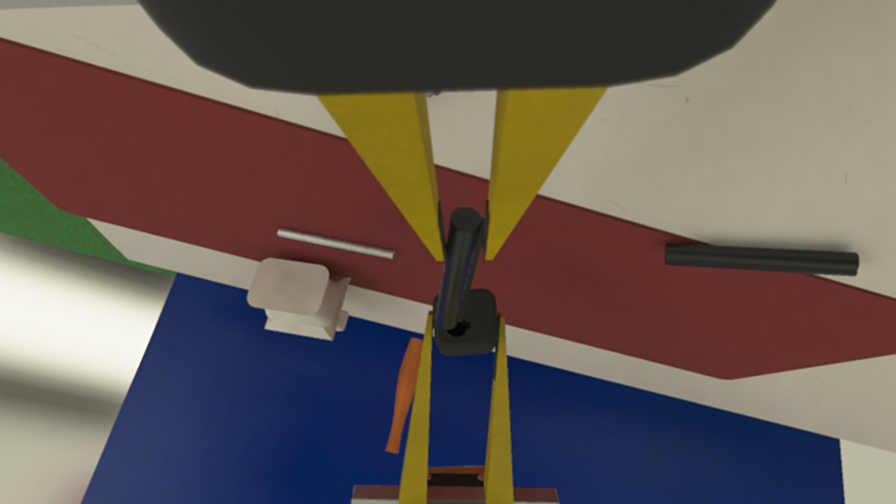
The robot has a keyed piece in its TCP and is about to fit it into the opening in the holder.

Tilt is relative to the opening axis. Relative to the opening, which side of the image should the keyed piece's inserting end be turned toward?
Right
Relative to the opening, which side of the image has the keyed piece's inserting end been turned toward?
Left
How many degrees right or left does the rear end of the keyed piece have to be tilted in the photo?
6° left.
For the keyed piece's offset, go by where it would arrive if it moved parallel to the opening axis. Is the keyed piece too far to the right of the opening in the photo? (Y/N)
N
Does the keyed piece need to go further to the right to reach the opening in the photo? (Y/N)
Y
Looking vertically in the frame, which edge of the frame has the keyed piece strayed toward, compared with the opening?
The bottom edge
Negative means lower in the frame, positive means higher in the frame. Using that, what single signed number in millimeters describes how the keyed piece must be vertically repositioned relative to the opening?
+1.6 mm
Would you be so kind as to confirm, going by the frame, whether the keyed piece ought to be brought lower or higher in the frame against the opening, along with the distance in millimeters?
Higher, 1.6 mm
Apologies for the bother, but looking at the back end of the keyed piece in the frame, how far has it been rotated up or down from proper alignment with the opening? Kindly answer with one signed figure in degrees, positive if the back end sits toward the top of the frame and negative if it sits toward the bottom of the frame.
+10°
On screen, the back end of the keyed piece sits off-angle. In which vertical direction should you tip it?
Down
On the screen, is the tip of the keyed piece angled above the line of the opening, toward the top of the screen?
No
